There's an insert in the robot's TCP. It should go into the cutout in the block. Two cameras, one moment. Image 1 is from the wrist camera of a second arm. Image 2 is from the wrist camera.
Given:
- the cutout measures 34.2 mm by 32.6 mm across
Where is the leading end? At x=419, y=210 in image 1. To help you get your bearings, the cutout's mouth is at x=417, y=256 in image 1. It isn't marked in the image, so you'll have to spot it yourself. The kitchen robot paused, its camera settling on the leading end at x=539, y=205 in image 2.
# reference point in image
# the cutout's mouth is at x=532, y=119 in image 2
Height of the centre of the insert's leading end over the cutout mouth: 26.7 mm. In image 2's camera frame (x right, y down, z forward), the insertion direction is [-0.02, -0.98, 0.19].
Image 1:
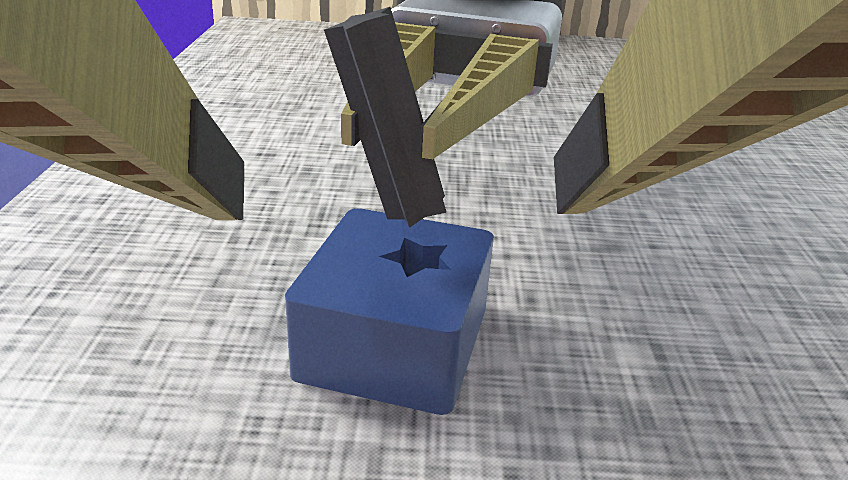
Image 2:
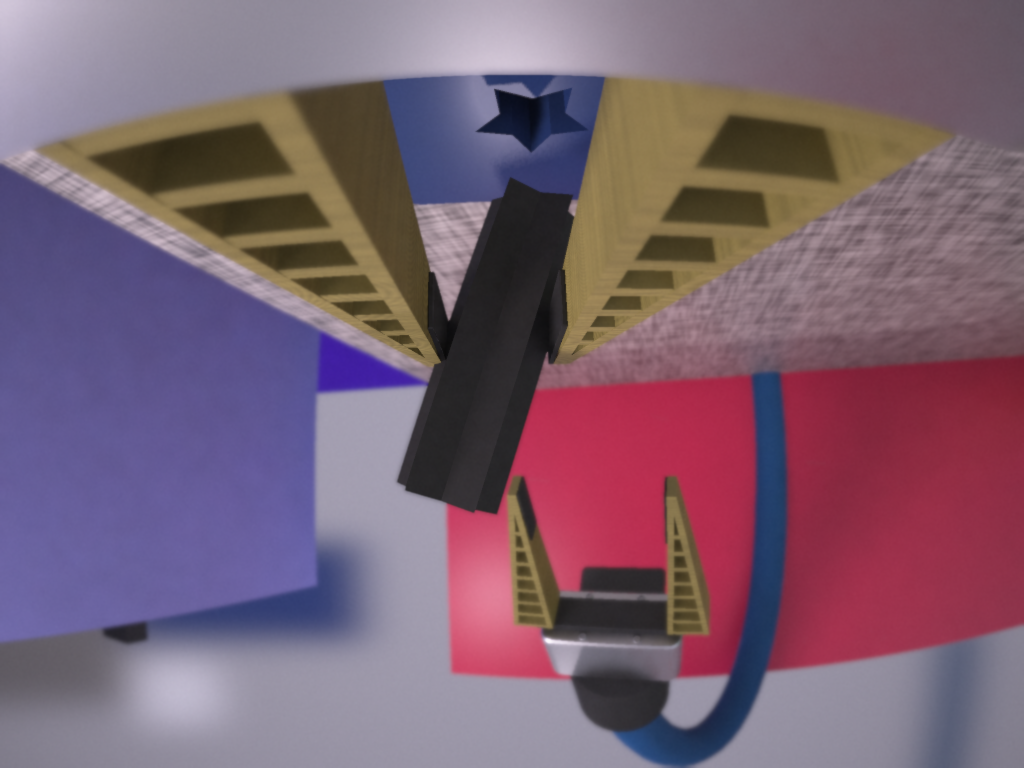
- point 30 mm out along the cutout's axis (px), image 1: x=420, y=198
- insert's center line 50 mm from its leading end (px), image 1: x=385, y=101
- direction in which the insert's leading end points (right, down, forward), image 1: [0.27, 0.85, 0.45]
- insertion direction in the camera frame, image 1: [-0.04, 0.86, 0.51]
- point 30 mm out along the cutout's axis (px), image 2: x=536, y=207
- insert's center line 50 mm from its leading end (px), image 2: x=483, y=374
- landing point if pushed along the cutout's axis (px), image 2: x=535, y=129
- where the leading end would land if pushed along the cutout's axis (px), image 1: x=416, y=263

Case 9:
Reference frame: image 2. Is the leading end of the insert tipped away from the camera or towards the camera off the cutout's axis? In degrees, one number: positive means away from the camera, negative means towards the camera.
-1

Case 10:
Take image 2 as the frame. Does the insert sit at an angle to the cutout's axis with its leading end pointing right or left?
right

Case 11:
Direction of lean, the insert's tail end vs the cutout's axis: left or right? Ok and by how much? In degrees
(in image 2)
left, 19°

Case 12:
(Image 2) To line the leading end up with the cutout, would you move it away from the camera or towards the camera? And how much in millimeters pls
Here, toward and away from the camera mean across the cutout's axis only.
towards, 5.2 mm

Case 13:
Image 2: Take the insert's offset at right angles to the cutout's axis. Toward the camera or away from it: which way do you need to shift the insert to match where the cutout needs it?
Toward

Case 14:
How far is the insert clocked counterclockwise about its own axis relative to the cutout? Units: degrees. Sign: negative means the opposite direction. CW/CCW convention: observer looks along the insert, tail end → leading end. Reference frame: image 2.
-2
